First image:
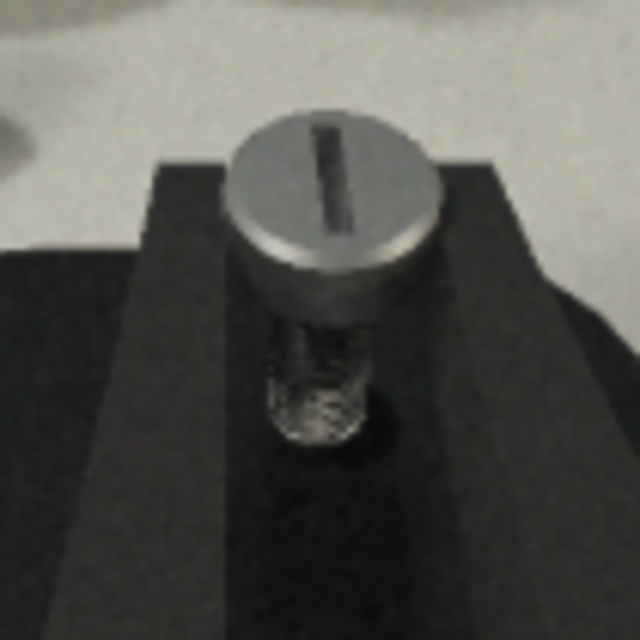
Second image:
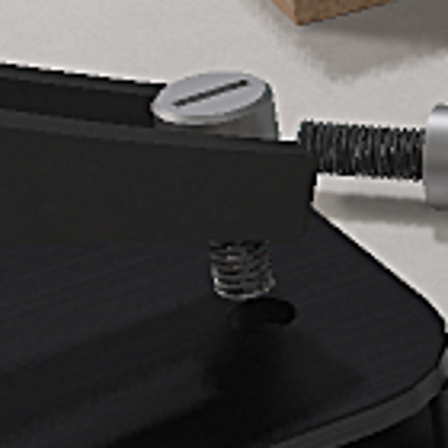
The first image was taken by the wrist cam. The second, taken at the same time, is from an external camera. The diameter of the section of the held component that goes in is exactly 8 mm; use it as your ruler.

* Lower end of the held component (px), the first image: (316, 407)
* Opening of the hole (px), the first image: (347, 423)
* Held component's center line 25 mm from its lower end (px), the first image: (331, 201)
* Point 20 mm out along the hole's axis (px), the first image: (384, 268)
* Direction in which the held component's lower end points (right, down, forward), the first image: [0.00, 0.66, 0.75]
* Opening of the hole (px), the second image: (262, 315)
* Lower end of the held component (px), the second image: (245, 286)
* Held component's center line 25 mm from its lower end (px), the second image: (214, 110)
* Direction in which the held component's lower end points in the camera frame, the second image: [0.05, 0.83, 0.56]
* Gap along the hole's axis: 3.0 mm
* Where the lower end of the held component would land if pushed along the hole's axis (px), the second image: (248, 306)
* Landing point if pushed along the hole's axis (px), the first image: (312, 427)

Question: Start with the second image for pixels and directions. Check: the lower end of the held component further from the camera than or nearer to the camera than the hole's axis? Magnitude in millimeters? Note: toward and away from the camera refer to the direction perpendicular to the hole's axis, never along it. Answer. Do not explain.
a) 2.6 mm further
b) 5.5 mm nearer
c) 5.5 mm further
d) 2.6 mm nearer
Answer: a

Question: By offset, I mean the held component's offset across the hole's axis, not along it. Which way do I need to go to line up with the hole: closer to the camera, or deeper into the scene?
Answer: Closer to the camera.

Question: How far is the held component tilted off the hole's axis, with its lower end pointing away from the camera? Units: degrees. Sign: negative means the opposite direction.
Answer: -4

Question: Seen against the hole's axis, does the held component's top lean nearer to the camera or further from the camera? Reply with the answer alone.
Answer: Further

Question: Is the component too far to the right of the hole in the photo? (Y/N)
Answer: N
